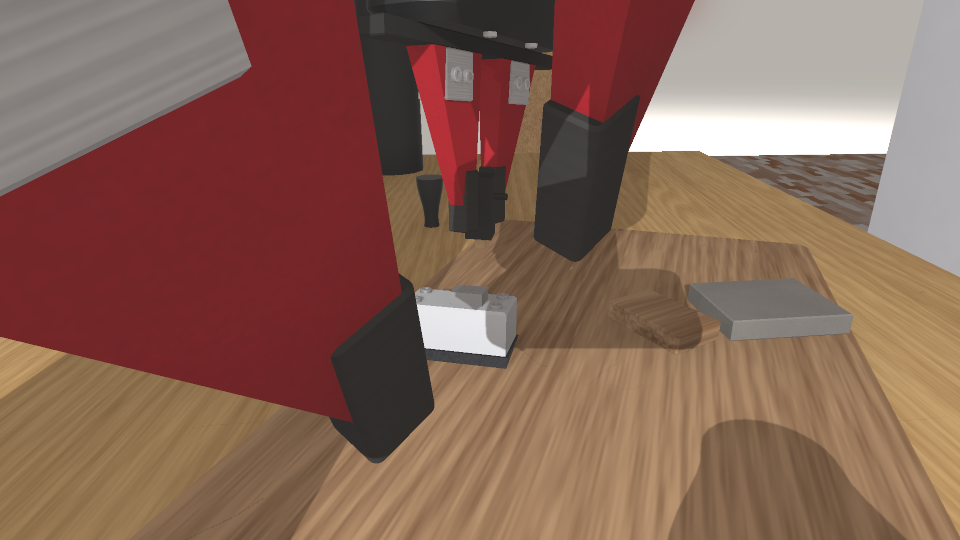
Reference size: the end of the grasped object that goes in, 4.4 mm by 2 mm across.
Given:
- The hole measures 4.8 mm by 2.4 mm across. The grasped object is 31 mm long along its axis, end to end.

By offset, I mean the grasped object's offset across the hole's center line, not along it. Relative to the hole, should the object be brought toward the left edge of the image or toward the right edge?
It should be brought toward the left edge.
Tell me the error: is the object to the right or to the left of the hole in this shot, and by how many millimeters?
To the right, 4.4 millimeters
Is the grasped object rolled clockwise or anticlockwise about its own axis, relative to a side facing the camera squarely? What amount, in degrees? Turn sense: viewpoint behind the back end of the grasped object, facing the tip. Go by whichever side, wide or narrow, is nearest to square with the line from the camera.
Unclear from this view: somewhere between 31 degrees clockwise and 14 degrees anticlockwise. I'd look again from closer, or from another side.
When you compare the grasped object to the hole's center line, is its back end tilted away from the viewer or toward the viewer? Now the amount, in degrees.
8 degrees toward
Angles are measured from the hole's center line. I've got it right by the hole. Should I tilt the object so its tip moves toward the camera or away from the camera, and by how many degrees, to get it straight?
Tip toward the camera, 8°
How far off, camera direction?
3.7 mm too far from the camera.
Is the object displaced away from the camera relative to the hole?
Yes
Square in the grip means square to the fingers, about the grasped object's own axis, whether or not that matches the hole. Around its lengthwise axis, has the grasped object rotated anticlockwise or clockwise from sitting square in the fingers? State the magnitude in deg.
Can't tell exactly from this view: somewhere between 1 degree anticlockwise and 46 degrees anticlockwise. I'd look again from closer, or from another side.
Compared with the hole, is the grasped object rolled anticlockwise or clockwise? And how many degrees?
Can't tell exactly from this view: probably between 25 degrees clockwise and 21 degrees anticlockwise. I'd look again from closer, or from another side.
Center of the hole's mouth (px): (469, 289)
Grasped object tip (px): (480, 247)
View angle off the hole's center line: 73 degrees
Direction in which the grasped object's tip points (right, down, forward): [0.00, 0.92, 0.40]
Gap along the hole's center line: 1.77 cm
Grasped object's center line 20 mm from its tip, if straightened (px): (480, 200)
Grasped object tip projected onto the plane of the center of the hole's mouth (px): (479, 287)
